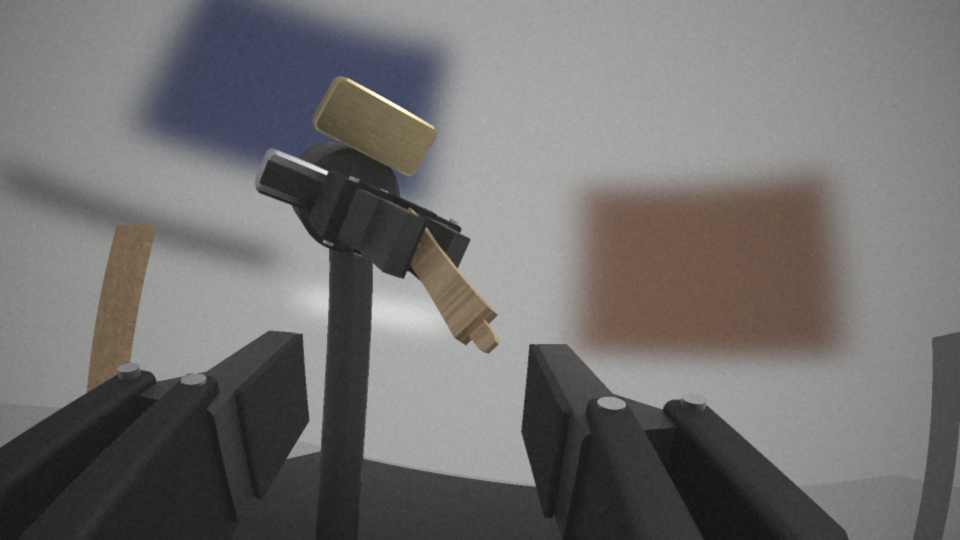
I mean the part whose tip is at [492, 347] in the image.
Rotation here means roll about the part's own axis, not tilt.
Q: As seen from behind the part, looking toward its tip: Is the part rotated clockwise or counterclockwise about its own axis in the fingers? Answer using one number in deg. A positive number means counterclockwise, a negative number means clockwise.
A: 18

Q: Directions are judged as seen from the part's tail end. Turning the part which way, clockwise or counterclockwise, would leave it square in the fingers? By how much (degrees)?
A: Clockwise, 18°

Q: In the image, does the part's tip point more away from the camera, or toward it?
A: Toward

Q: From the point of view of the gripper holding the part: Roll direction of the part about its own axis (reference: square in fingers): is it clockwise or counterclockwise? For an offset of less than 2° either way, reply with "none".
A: Counterclockwise

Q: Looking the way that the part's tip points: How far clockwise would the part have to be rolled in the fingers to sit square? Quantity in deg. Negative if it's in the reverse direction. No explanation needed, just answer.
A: 18
